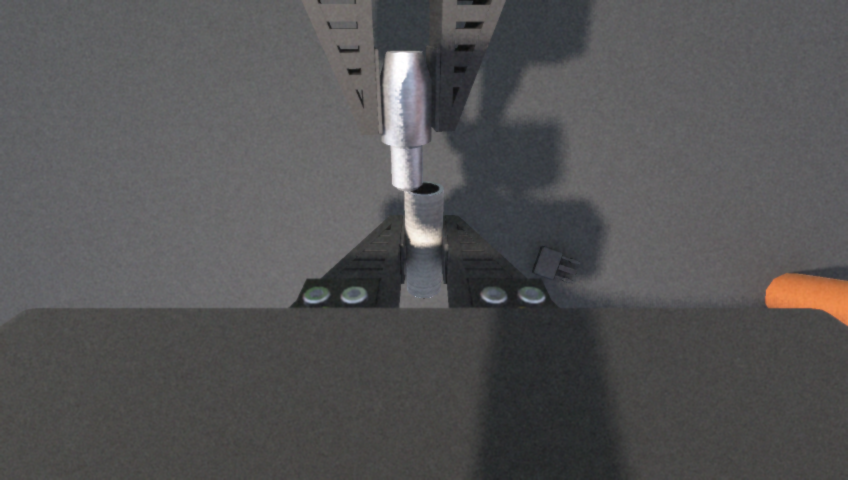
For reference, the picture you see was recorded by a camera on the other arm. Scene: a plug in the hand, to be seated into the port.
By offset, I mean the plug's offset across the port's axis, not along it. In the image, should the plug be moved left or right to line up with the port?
Right
